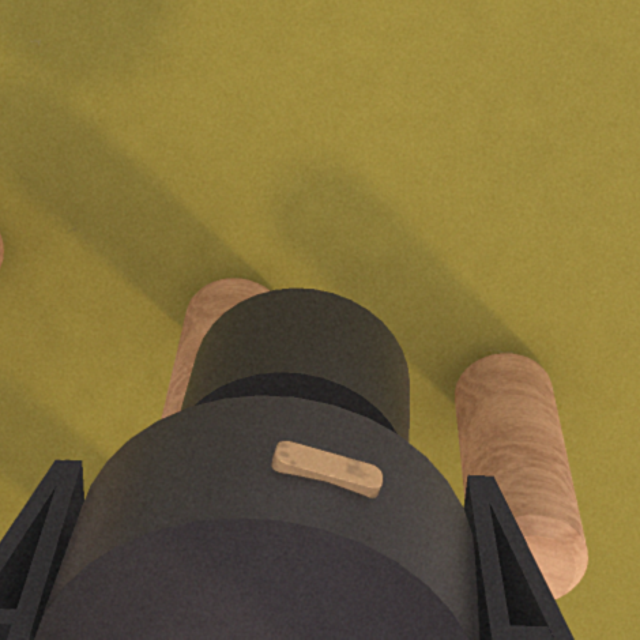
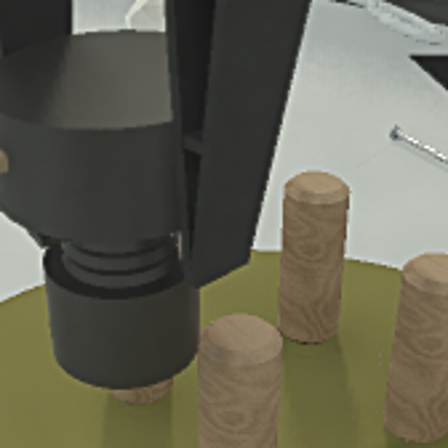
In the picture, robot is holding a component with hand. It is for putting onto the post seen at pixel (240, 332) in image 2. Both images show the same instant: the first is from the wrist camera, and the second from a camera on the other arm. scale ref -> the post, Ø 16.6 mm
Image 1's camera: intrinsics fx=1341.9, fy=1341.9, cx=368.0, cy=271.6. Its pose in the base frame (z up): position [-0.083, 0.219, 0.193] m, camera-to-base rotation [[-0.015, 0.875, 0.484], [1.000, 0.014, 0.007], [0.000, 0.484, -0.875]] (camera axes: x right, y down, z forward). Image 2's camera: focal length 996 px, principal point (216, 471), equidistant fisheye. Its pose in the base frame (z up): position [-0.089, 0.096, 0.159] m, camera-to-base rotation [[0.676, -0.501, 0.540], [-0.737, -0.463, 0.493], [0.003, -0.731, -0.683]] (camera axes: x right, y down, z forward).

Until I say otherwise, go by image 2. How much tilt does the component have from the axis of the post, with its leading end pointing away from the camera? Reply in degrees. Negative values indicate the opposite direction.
2
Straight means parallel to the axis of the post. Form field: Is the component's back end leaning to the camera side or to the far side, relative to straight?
The back end leans 2° to the camera side.
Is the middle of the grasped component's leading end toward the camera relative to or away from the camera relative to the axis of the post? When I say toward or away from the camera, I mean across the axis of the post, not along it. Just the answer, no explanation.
toward
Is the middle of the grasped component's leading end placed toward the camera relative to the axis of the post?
yes
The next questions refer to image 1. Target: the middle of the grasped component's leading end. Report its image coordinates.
(301, 382)
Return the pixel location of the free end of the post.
(208, 489)
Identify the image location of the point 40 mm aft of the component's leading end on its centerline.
(271, 591)
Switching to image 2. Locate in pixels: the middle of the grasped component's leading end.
(126, 343)
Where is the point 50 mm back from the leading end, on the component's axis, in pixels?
(113, 100)
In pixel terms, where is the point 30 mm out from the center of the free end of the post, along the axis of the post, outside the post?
(243, 194)
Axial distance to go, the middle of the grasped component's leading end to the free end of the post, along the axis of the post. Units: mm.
0.7 mm
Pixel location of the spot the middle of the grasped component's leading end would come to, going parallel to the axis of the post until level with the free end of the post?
(126, 346)
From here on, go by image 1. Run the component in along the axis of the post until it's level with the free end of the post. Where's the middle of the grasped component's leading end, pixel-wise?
(301, 379)
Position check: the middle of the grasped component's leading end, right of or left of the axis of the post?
right
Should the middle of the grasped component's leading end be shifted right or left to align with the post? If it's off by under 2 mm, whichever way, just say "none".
left
